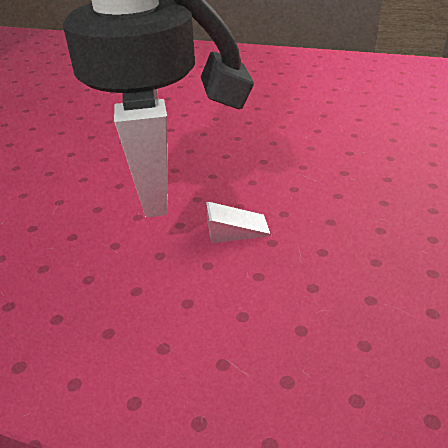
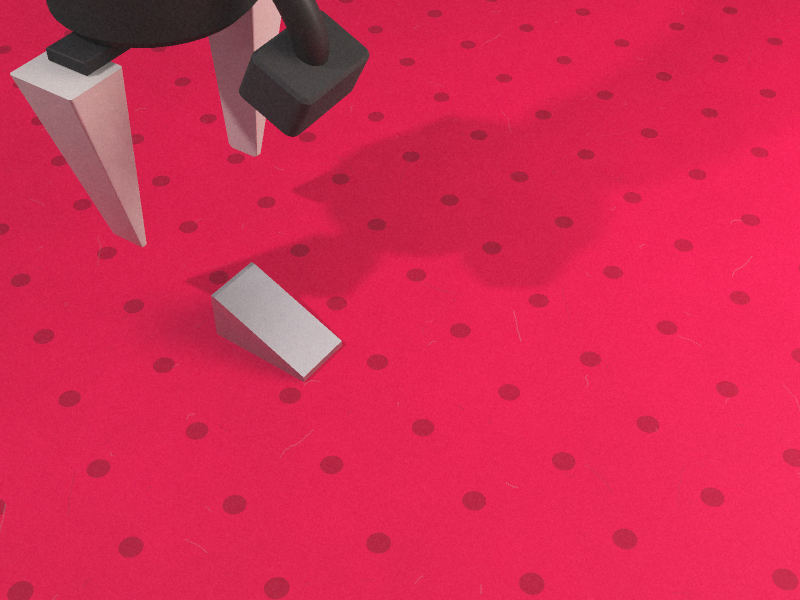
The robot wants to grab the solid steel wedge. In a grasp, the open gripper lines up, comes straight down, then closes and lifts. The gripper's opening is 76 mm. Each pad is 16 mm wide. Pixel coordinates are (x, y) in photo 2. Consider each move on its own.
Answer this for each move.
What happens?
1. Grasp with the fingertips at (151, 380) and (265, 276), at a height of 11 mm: It's held firmly, and lifts cleanly.
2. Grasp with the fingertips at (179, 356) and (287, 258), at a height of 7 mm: It's held firmly, and lifts cleanly.
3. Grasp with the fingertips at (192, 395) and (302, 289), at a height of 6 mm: It's held firmly, and lifts cleanly.
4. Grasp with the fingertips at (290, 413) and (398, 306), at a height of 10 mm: The fingers miss it, and close on air.
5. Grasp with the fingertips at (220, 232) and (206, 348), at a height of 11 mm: It slips out as the fingers close.
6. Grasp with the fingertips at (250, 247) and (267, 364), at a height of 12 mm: It slips out of the fingers as they lift.
